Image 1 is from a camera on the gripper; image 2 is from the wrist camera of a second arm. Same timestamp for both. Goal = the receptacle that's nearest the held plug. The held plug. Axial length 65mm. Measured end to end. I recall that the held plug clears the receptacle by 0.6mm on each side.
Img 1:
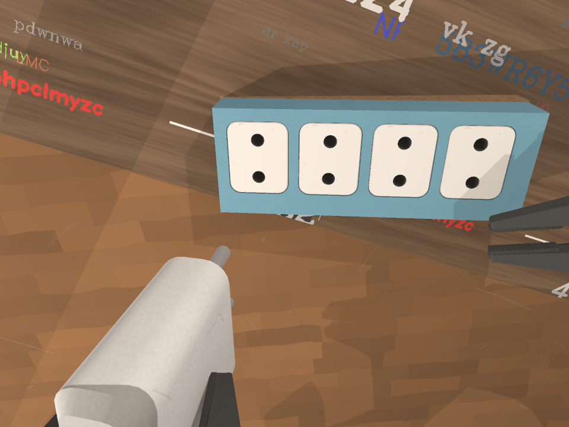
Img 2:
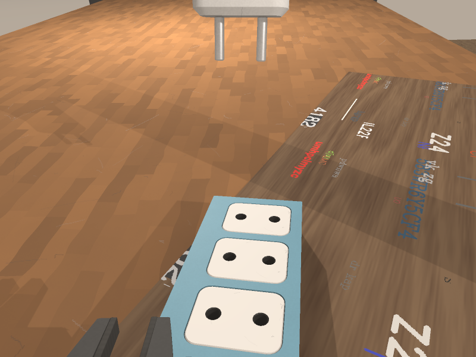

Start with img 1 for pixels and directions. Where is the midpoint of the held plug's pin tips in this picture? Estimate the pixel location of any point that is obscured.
(226, 276)
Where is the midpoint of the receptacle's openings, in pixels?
(258, 159)
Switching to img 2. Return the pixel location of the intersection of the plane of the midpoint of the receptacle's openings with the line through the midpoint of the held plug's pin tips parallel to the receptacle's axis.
(242, 217)
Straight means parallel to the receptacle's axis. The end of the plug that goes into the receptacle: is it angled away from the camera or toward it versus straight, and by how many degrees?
Toward the camera, 8°
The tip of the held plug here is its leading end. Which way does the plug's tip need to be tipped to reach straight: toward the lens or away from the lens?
Away from the lens, by 8°.
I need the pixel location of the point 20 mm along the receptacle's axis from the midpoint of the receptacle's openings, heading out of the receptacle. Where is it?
(257, 186)
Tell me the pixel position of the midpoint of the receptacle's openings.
(257, 217)
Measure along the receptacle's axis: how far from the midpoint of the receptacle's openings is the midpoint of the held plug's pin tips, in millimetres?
85.1 mm
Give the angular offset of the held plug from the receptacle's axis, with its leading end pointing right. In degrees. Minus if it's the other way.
-2
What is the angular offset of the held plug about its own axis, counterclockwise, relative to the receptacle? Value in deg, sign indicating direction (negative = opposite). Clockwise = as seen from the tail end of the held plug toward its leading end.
0
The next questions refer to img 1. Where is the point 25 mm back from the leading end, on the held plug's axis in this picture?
(195, 330)
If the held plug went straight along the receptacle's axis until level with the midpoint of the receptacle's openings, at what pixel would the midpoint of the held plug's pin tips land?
(259, 174)
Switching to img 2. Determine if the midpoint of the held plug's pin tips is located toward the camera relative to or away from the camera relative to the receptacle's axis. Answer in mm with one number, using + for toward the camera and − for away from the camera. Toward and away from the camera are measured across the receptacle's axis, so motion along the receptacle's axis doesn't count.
-0.6
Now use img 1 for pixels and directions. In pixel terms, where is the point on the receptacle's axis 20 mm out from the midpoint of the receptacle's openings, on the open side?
(252, 174)
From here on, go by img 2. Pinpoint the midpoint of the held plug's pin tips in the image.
(240, 60)
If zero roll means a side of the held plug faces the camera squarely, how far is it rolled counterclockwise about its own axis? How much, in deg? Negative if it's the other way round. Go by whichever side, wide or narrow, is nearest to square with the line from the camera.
-9
